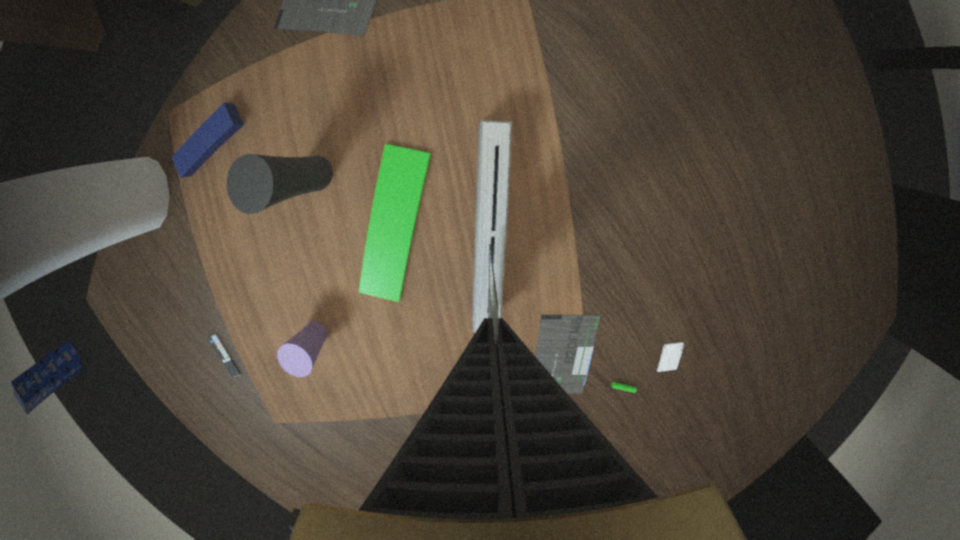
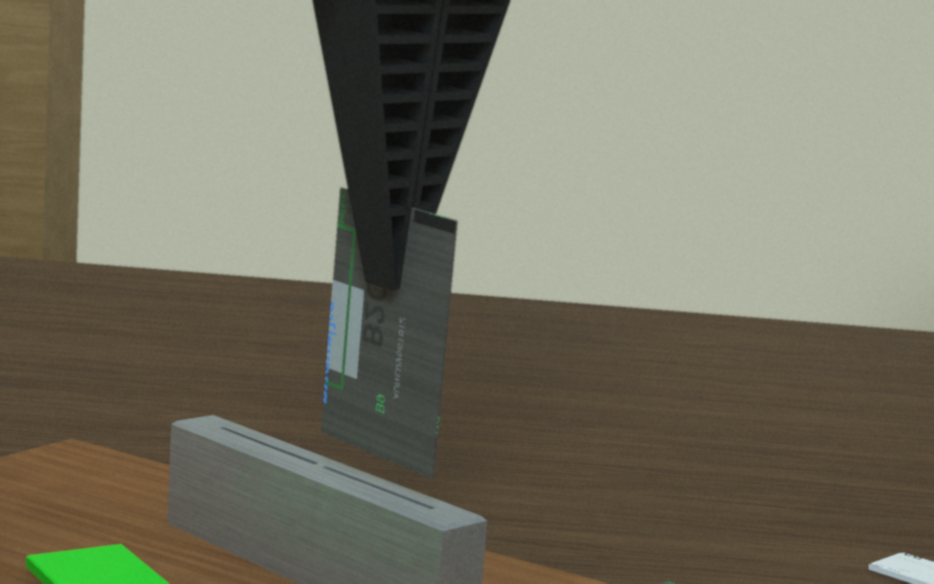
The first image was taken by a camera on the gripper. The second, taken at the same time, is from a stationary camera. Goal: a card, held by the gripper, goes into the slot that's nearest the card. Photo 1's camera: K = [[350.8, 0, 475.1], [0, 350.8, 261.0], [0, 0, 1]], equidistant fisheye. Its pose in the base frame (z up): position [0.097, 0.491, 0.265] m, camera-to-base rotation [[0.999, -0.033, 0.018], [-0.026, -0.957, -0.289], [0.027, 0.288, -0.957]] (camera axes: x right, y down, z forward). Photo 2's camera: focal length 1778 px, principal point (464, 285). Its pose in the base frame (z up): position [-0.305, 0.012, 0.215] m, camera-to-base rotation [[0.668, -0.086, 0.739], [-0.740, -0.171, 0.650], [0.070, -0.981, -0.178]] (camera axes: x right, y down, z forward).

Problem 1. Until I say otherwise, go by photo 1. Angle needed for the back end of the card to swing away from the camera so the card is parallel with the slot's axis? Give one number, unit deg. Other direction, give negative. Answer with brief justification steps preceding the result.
If it were straight, the card would be seen about 21° from end-on
It's seen about 24° from end-on
Its back end leans 24 - 21 = 3° away from the camera, so its leading end points towards the camera
Answer: -3
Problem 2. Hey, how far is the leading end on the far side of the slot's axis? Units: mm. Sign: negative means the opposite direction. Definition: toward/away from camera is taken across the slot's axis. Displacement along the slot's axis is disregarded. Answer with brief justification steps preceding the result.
Photo 1: leading end at (489, 283), slot at (491, 276)
Photo 2: leading end at (375, 454), slot at (377, 486)
Let g be the gap along the axis, d the offset away from photo 1's camera, and s the offset to the right in photo 1
s ≈ -2.3 mm
In photo 1 it looks 4.0 mm out along the axis: 0.34 g + 0.94 d + 0.01 s = 4.0
In photo 2 it looks 10.5 mm out along the axis: 0.96 g - 0.16 d + 0.24 s = 10.5
Solving: g = 11.5 mm, d = 0.1 mm
Answer: 0.1
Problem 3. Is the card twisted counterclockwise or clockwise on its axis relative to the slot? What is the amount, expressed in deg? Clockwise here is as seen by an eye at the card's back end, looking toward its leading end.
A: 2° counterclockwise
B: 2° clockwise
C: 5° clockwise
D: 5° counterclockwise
A
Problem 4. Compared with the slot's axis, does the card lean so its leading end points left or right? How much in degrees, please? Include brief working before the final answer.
Leading end at (489, 283)
30 mm back along its center line: (490, 304)
If it were straight, that would be at (492, 301)
The difference has a component of 2.0 px left
At about 1.75 px/mm, that's 2.0 / 1.75 = 1.1 mm
Its back end leans asin(1.1 / 30) = 2° that way, so its leading end points right
Answer: 2° right
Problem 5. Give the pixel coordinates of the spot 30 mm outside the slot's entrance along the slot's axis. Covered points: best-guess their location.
(494, 293)
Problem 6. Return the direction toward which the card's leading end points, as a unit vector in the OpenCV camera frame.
[0.00, -0.34, 0.94]
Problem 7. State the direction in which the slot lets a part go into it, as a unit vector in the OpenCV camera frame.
[-0.03, -0.29, 0.96]
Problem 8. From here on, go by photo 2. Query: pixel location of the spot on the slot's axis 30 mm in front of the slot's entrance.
(382, 400)
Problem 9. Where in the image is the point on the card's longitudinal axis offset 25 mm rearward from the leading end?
(381, 383)
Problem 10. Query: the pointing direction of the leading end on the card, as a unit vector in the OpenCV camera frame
[-0.09, 0.97, 0.24]
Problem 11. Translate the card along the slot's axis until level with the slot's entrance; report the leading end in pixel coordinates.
(373, 488)
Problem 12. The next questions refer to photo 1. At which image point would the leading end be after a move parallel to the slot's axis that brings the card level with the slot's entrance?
(487, 277)
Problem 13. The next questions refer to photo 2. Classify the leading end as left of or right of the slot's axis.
Left
